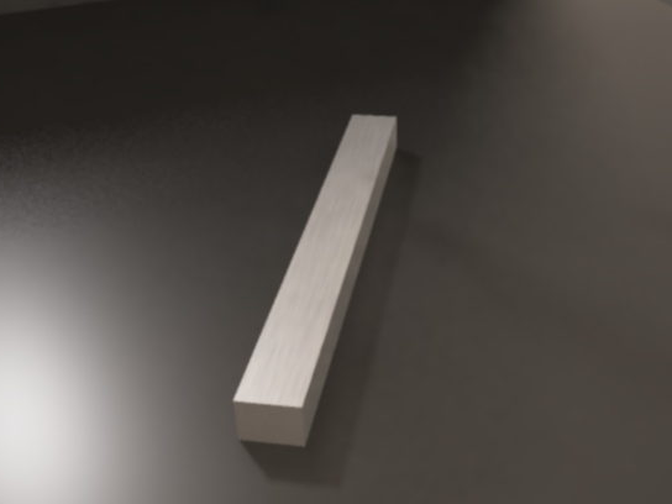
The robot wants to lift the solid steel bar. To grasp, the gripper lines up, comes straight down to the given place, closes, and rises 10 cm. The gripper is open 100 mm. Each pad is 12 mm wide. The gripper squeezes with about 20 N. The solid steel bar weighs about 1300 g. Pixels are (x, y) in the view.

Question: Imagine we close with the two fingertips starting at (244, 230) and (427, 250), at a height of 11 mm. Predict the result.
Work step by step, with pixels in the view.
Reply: Way in: clear.
The fingers overlap it by 11 mm from their tips.
Width at the pads: 28 mm
Once gripped, the pads press on it head-on.
Weight: about 1300 g
Center of mass: (333, 244), 4 mm horizontally from the middle of where it's gripped
The pads can hold that.
Answer: It's held firmly, and lifts cleanly.
